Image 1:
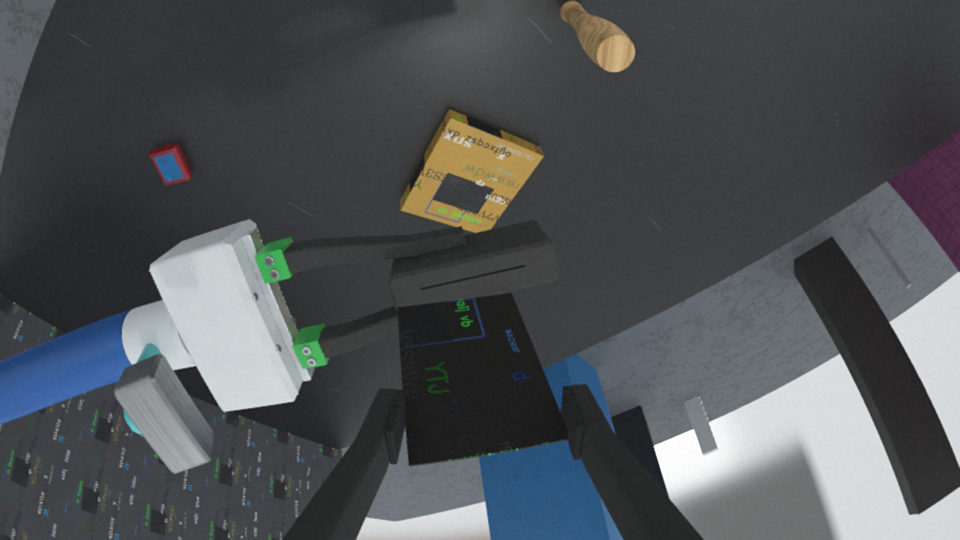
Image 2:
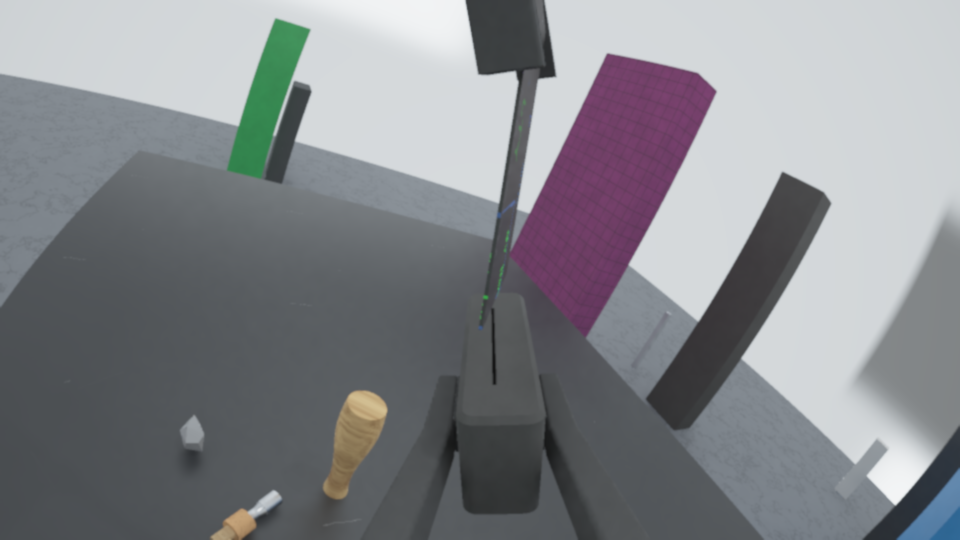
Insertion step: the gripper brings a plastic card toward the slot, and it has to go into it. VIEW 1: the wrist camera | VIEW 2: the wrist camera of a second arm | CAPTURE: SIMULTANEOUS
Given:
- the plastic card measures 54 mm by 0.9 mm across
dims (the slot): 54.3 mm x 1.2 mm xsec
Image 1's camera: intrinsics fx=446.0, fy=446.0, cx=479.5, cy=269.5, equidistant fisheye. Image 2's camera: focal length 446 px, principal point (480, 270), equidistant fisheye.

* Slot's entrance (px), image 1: (472, 277)
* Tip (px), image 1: (455, 300)
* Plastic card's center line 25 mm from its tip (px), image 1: (463, 335)
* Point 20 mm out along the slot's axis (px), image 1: (475, 295)
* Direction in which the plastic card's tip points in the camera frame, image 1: [-0.18, -0.53, 0.83]
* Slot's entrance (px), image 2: (493, 340)
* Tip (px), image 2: (495, 297)
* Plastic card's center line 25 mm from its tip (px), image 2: (508, 214)
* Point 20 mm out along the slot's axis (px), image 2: (492, 284)
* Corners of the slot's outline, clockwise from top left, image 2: (491, 308), (494, 308), (496, 382), (492, 383)
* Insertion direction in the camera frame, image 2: [0.03, 0.95, 0.32]
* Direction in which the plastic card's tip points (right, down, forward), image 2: [-0.15, 0.95, 0.26]
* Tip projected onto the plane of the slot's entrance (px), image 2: (495, 355)
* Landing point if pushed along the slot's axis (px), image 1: (453, 282)
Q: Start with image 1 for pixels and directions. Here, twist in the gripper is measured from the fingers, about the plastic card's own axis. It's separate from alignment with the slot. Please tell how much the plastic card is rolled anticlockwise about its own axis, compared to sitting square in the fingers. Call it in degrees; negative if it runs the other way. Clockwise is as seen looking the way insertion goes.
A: 1
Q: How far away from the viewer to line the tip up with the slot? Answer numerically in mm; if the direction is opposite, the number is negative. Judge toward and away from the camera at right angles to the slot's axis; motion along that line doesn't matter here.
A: -1.7
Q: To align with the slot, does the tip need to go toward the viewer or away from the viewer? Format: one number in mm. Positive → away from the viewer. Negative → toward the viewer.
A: -1.7
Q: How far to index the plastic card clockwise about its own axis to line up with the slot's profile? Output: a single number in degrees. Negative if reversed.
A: -9
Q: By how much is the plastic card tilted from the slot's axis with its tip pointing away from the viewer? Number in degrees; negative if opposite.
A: -10
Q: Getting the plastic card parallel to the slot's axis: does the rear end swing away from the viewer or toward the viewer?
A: Toward
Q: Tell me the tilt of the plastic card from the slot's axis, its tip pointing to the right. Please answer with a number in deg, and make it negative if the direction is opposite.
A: -5
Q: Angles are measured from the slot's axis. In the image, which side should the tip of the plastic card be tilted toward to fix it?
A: Right
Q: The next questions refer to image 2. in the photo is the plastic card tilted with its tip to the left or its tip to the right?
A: left
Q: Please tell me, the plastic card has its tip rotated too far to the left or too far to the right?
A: Too far to the left.
